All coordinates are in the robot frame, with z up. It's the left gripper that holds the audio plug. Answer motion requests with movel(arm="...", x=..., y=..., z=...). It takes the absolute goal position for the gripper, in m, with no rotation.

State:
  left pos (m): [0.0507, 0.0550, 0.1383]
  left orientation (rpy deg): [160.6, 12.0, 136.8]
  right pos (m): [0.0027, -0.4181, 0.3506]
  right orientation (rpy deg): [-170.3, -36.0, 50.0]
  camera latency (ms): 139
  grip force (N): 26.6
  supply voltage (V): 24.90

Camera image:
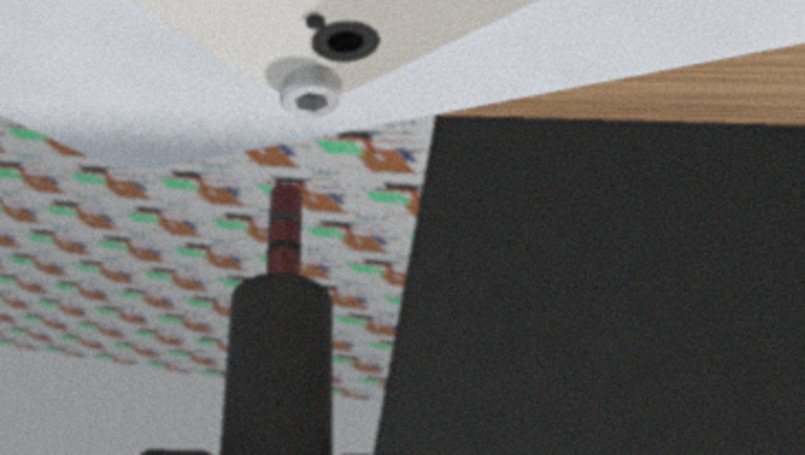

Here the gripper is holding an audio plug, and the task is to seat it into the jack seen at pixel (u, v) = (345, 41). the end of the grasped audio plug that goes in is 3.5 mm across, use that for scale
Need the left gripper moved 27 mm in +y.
movel(arm="left", x=0.0507, y=0.0820, z=0.1383)
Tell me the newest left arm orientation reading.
[160.6, 12.0, 136.8]
